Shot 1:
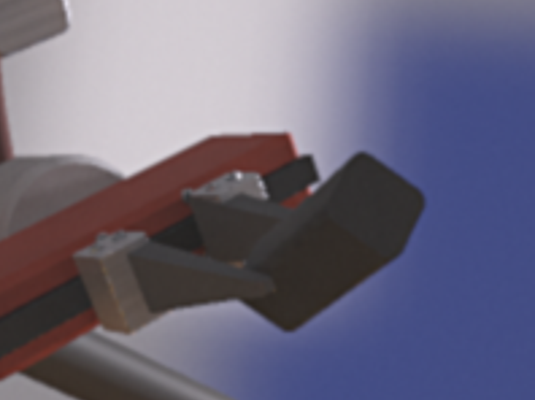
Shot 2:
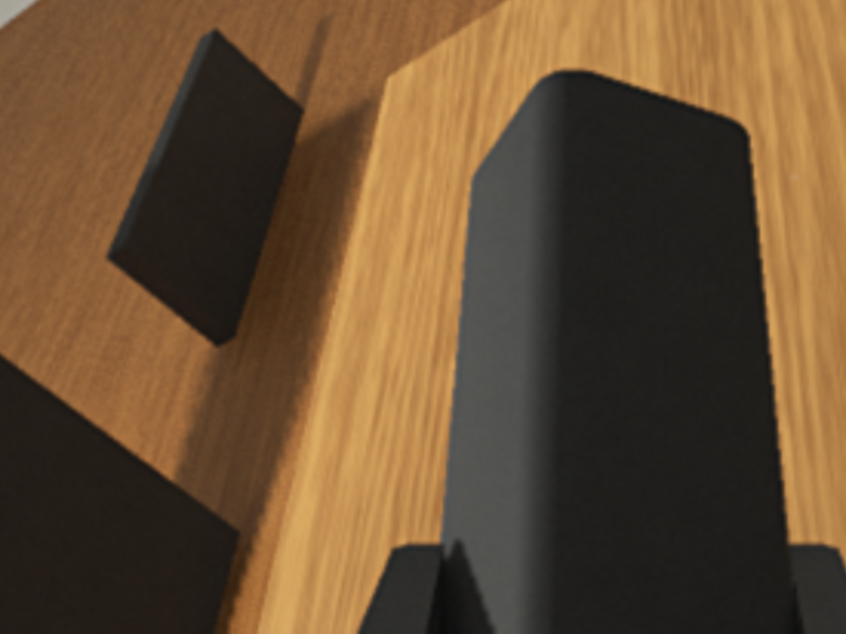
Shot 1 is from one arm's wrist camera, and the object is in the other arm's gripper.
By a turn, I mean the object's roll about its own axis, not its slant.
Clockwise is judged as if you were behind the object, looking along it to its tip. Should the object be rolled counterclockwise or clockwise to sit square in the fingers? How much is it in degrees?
counterclockwise, 26°
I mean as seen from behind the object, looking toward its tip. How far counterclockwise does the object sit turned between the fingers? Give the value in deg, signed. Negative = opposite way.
-26
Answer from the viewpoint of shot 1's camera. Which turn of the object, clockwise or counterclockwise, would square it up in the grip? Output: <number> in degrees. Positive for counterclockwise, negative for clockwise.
-26
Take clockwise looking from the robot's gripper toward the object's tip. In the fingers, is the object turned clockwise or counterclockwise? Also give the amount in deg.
clockwise, 26°
